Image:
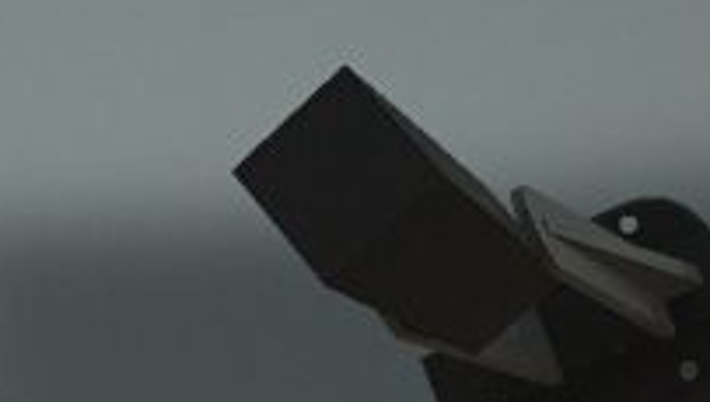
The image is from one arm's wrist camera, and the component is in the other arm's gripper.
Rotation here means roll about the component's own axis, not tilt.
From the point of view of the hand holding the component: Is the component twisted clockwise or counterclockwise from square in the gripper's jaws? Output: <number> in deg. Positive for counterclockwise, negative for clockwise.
-18
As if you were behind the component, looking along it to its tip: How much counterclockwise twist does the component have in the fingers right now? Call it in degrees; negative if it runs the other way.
-18
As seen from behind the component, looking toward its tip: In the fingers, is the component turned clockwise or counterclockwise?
Clockwise
